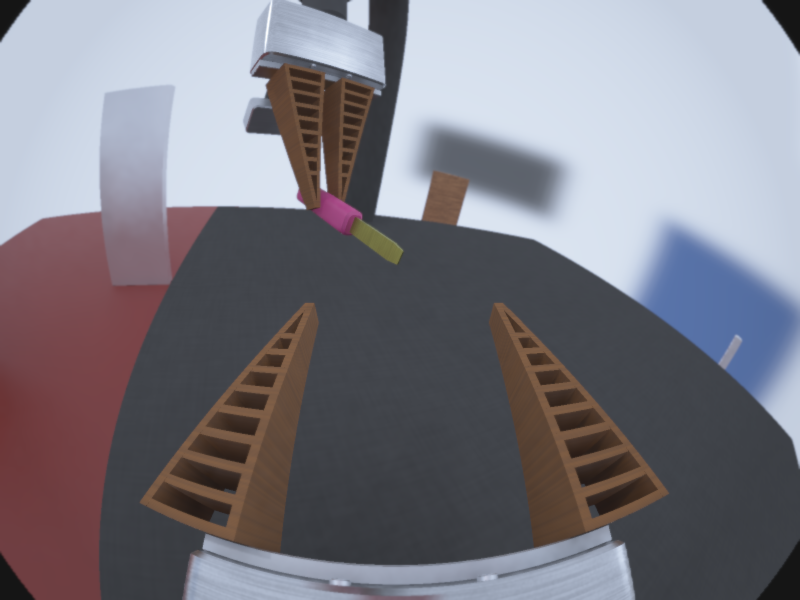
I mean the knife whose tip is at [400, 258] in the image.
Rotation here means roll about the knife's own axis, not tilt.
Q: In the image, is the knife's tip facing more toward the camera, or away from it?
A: toward
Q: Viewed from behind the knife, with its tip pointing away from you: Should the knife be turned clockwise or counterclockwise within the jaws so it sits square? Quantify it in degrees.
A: 8 degrees clockwise
